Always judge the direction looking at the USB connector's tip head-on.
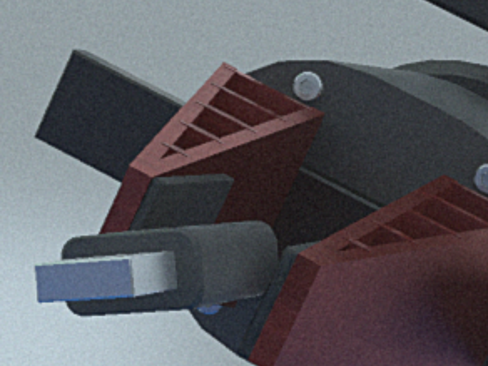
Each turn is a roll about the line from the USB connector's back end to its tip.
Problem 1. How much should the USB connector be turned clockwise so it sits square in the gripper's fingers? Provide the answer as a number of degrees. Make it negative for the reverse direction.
31.0

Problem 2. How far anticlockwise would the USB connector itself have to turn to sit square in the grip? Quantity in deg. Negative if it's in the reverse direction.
-31.0
